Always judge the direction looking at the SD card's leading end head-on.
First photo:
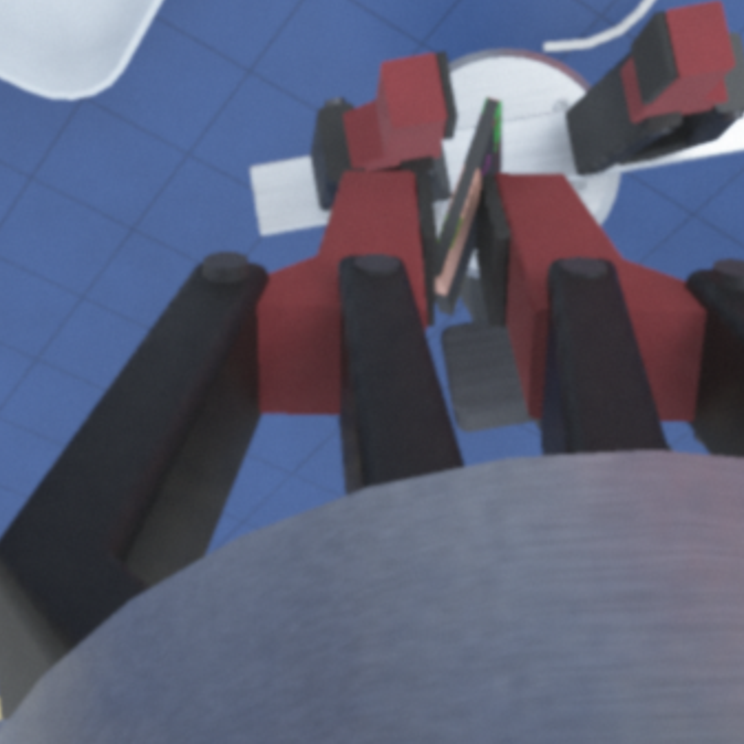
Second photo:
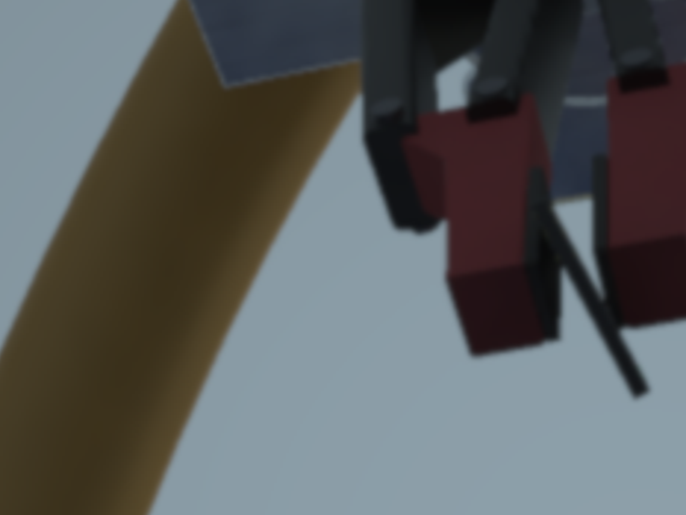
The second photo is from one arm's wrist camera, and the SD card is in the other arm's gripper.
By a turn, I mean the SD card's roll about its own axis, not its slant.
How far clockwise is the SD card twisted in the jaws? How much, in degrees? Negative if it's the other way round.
-18.5
